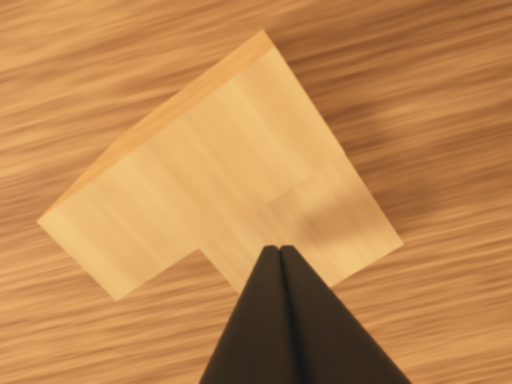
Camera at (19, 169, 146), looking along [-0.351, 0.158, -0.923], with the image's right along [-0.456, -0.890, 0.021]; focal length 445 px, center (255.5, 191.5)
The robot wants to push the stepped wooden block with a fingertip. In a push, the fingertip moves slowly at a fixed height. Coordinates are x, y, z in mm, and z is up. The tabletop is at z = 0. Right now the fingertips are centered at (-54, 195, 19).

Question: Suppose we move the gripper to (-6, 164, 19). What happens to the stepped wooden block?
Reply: It slides, and turns counterclockwise by about 25° (seen from above).

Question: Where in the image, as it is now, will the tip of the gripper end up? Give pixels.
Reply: (303, 85)

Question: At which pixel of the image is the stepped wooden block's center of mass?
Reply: (231, 169)

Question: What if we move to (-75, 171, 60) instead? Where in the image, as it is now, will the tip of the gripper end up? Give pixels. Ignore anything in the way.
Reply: (413, 370)

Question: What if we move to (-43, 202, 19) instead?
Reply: (245, 240)

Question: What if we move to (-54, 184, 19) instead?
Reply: (310, 244)

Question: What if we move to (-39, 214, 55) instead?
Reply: (195, 318)

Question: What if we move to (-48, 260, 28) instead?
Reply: (96, 338)
